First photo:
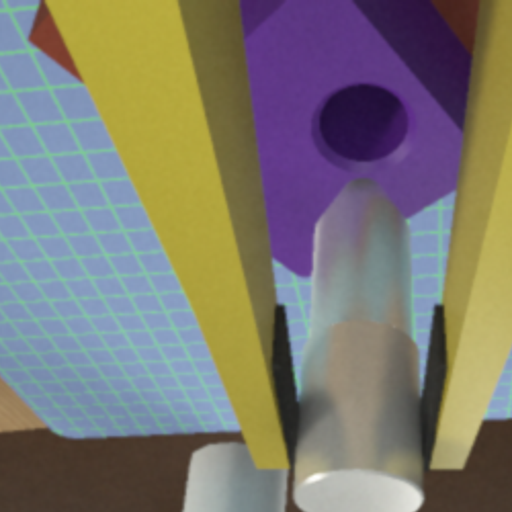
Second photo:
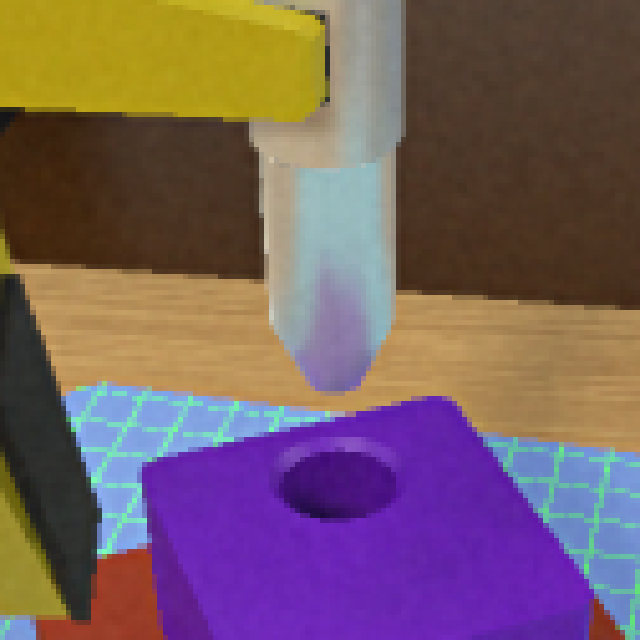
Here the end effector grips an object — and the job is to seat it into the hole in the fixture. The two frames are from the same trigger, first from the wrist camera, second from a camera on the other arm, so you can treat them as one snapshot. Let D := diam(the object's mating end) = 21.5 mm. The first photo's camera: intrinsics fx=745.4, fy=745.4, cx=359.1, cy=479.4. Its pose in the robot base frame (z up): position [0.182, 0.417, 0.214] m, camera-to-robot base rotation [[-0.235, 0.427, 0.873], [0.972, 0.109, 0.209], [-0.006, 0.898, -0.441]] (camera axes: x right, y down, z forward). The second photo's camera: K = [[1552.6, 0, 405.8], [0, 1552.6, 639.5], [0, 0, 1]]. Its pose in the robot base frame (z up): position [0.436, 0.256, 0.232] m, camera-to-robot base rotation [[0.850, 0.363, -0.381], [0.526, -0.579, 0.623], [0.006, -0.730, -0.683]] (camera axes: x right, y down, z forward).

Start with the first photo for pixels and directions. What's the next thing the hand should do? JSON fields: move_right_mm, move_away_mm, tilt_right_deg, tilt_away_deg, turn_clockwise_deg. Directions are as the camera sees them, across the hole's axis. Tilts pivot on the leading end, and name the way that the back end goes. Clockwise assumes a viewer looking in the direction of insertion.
{"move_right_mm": 0.0, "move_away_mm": 0.2, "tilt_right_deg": 0, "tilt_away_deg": 0, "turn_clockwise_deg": 0}
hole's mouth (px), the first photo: (363, 130)
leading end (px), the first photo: (363, 194)
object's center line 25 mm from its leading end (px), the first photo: (362, 278)
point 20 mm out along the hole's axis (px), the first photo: (363, 189)
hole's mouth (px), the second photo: (338, 476)
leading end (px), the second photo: (334, 378)
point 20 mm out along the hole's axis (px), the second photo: (335, 386)
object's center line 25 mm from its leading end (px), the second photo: (330, 251)
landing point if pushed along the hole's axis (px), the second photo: (337, 476)
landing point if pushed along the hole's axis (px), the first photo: (363, 130)
